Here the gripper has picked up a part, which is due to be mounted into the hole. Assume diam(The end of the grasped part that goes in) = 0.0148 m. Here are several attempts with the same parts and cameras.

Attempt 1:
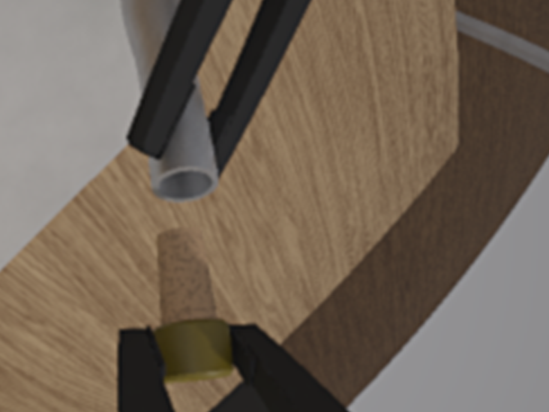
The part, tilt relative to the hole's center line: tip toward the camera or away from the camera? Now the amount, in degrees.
toward, 8°
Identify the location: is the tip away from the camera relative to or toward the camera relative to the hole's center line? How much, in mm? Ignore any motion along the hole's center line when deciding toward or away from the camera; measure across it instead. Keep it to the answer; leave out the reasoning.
away, 4 mm

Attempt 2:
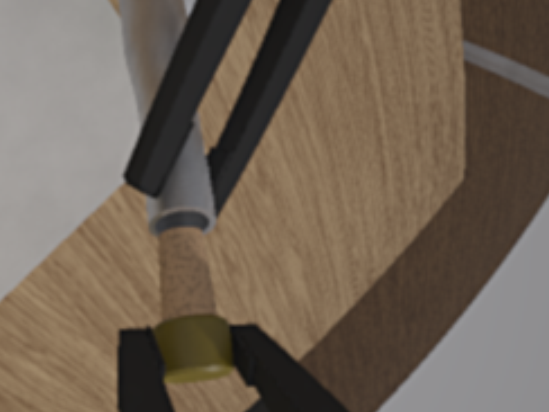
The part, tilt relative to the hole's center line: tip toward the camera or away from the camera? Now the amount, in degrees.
toward, 6°
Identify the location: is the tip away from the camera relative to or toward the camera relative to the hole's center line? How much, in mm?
away, 4 mm

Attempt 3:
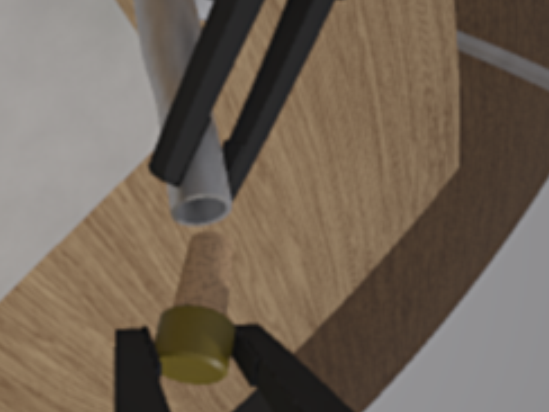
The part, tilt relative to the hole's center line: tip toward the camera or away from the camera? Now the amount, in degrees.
away, 9°
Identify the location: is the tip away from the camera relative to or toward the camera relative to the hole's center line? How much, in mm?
toward, 2 mm

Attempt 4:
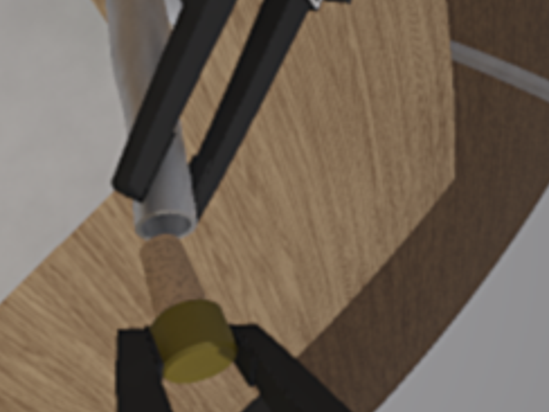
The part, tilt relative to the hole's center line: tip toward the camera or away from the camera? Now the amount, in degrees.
away, 10°
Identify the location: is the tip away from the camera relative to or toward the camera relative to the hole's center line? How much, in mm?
toward, 1 mm

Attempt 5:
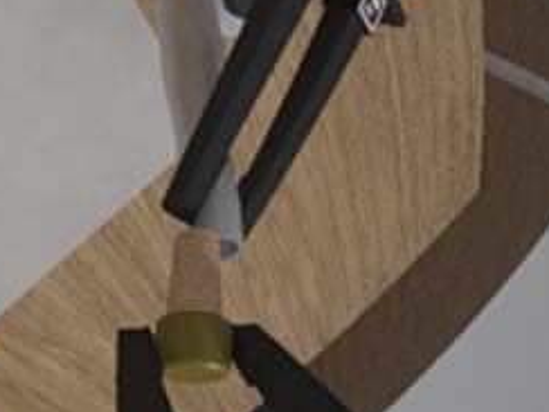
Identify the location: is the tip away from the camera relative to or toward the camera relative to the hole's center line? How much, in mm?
toward, 9 mm

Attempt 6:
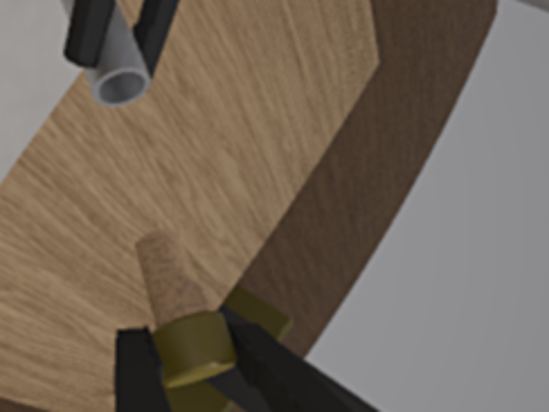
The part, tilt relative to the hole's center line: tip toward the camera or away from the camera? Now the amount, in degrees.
0°
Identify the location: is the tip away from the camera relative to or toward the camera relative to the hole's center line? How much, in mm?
away, 4 mm

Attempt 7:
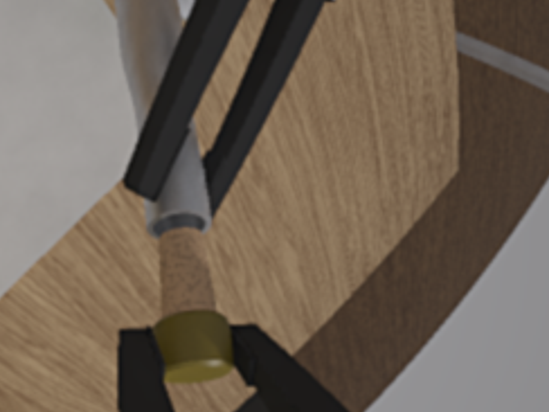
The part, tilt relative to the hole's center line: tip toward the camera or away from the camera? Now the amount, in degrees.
0°
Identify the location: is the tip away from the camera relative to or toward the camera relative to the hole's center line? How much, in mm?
0 mm

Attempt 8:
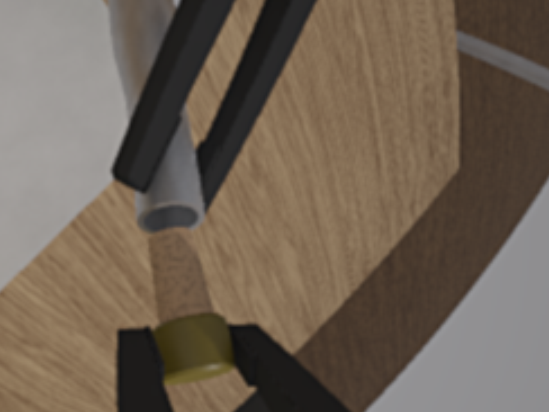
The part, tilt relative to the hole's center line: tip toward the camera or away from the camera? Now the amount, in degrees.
toward, 6°
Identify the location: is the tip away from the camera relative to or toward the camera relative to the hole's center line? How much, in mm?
away, 5 mm
